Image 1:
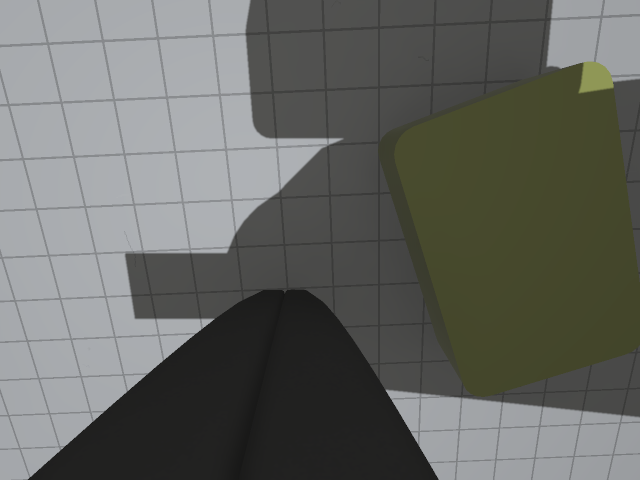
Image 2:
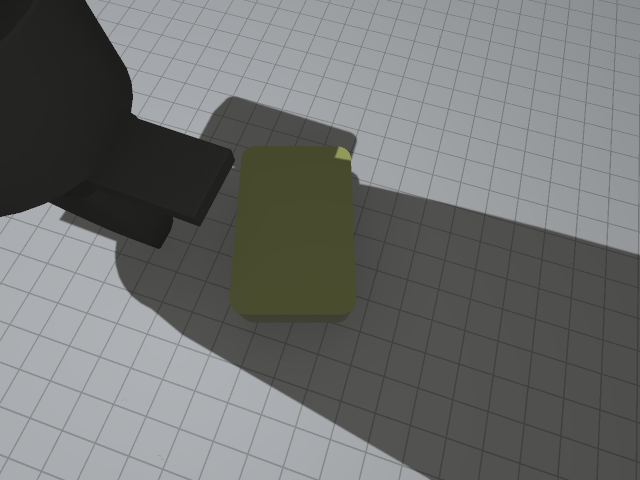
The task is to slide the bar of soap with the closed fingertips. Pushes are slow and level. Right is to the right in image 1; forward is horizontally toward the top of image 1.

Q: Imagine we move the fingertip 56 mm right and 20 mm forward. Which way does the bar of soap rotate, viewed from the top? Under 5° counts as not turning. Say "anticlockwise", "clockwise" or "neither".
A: neither
